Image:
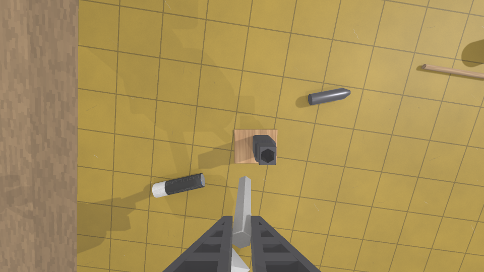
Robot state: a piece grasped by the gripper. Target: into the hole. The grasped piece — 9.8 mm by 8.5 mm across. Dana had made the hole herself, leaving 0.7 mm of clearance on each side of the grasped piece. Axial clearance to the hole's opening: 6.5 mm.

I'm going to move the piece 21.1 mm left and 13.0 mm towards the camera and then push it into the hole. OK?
Not yet. That move goes the wrong way. Swing the piece's rear end 3.7° right and 3.9° towards the camera, pivoting on its tip. Turn it 5.8° counterclockwise, as seen from its rear end. Move the piece 21.1 mm right and 13.0 mm towards the camera. Then push it straight in.
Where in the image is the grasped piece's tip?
x=244, y=181
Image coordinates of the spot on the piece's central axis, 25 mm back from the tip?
x=243, y=201
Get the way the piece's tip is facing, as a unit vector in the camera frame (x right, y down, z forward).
[0.05, -0.23, 0.97]
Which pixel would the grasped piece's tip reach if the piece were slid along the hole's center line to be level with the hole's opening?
x=244, y=178
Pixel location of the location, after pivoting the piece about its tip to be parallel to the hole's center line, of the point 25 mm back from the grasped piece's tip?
x=245, y=198
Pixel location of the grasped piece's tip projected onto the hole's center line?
x=269, y=158
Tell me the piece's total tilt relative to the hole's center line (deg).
5.4
